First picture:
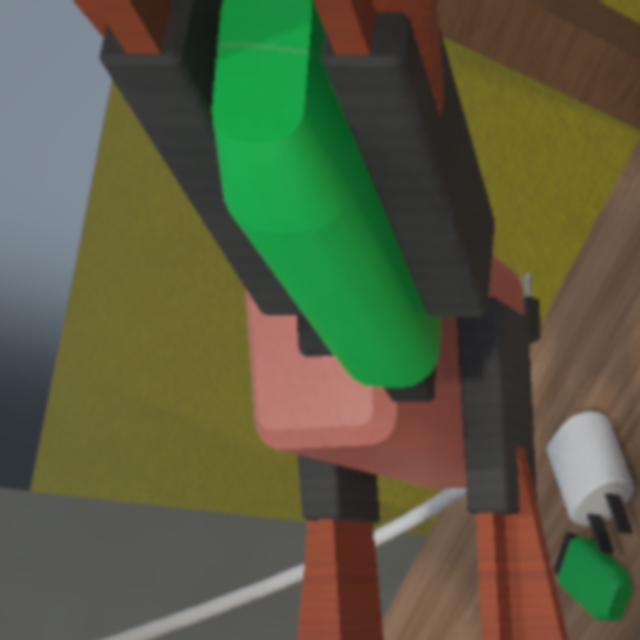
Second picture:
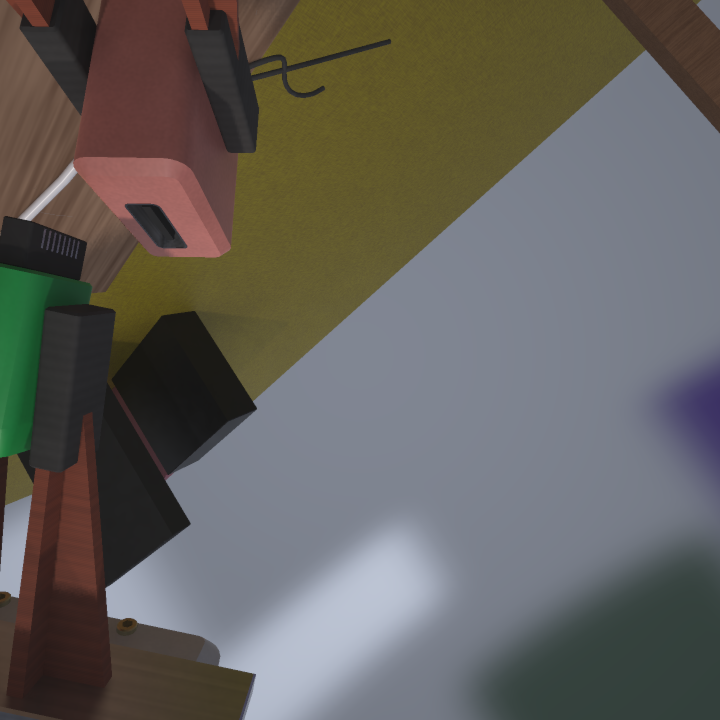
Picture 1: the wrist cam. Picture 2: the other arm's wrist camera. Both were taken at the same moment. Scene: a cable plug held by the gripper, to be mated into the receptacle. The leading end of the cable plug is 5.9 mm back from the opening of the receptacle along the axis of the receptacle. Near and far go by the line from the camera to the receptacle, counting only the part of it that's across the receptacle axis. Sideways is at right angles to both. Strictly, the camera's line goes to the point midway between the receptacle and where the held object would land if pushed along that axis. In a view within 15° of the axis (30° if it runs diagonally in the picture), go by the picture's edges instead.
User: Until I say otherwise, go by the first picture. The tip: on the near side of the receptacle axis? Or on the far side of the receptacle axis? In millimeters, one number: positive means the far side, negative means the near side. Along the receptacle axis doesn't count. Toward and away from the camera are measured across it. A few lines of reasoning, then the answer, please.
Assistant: The first picture: tip at [416, 336], receptacle at [318, 280]
The second picture: tip at [49, 229], receptacle at [158, 227]
Let g be the gap along the axis, d the offset away from the first picture's camera, and s the offset downward in the first picture
s ≈ 0.3 mm
In the first picture it looks -12.0 mm out along the axis: 0.58 g + 0.82 d = -12.0
In the second picture it looks 4.3 mm out along the axis: 0.89 g + 0.04 d - 0.45 s = 4.3
Solving: g = 5.8 mm, d = -18.8 mm
Answer: -18.8
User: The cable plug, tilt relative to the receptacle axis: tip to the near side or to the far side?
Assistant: Far side
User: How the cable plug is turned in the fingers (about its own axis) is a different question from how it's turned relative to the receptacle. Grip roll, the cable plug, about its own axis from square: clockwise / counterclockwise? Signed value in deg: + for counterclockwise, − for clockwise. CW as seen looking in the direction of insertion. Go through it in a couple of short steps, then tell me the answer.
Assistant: Across its tip, its midline runs from [394, 335] to [438, 336]
Square in the fingers, that would run from [394, 335] to [438, 336]
So it's rolled about 0°
Answer: 0
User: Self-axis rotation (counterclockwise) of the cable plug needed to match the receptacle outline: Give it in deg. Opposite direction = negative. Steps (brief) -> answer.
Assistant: Across its tip, its midline runs from [394, 335] to [438, 336]
Matched to the receptacle, that would run from [394, 335] to [438, 336]
So it's rolled about 0°
Answer: 0
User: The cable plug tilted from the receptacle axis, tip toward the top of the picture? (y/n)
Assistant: No
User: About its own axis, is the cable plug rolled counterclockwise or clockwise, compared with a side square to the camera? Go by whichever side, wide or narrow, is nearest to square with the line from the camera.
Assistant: Clockwise
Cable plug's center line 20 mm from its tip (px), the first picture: [358, 230]
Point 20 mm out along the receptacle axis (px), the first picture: [213, 223]
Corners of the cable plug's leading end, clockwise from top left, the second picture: [2, 214], [32, 221], [88, 242], [63, 237]
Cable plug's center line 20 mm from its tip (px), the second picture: [29, 333]
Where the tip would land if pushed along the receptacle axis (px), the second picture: [54, 202]
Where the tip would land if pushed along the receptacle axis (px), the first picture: [439, 348]
